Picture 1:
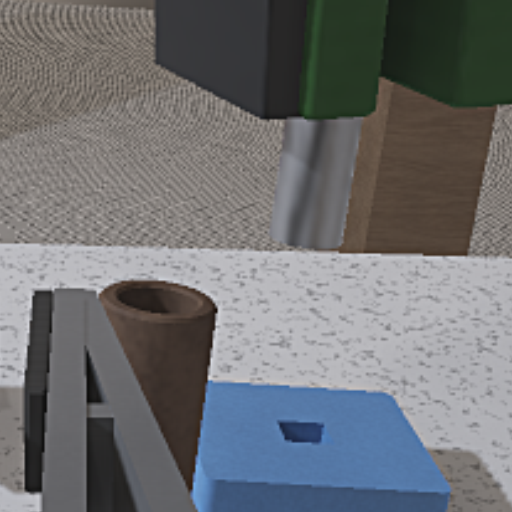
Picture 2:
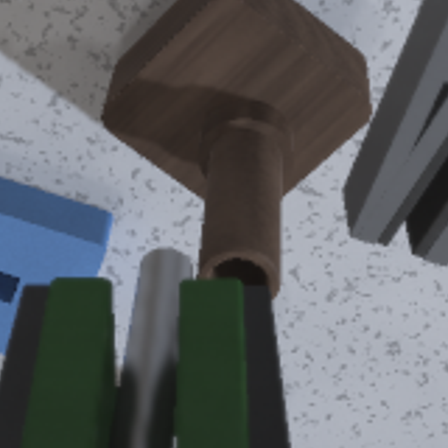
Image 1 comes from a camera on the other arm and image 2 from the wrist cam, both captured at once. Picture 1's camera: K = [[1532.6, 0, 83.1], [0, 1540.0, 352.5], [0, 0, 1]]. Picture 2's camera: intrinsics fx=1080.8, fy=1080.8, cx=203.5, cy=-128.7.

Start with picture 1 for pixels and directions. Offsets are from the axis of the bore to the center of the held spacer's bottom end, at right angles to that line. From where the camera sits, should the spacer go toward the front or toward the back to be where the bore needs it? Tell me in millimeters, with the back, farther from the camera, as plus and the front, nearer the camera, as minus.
+5.1 mm
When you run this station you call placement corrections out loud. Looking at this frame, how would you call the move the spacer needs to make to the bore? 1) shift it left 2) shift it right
1
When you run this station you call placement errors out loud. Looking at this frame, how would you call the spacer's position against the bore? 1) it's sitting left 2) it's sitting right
2
